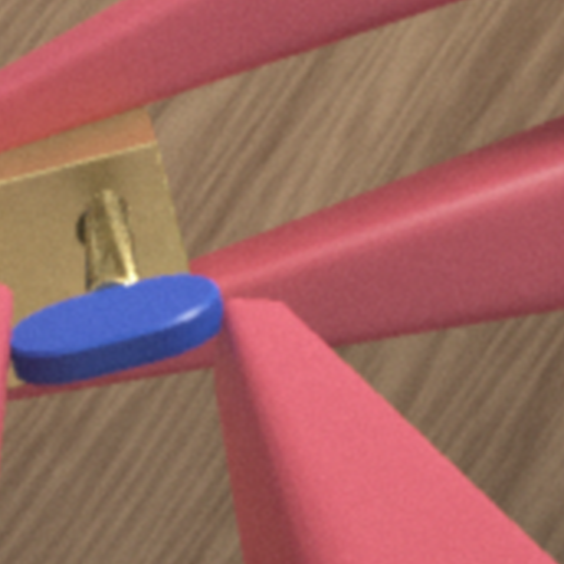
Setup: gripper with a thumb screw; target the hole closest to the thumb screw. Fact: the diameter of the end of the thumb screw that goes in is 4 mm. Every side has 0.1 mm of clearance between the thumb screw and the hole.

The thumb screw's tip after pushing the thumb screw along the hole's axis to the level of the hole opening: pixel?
(105, 197)

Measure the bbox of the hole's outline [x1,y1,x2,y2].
[75, 207, 121, 252]

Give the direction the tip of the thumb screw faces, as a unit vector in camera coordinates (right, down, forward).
[0.05, -0.20, 0.98]

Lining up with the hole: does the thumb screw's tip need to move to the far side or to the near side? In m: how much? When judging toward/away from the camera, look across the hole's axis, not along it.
far side, 0.0029 m

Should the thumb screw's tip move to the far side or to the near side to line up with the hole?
far side

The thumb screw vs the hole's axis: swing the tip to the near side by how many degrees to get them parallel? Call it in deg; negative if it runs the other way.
0

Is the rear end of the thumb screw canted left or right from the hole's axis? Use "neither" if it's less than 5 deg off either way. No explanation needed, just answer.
neither

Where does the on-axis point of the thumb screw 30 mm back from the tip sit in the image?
(115, 330)

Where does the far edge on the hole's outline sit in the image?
(101, 252)

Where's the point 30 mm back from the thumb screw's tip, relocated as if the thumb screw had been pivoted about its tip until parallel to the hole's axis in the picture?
(124, 327)

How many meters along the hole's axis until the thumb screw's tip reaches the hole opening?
0.0053 m

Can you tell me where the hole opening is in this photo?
(98, 229)

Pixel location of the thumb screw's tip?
(107, 212)
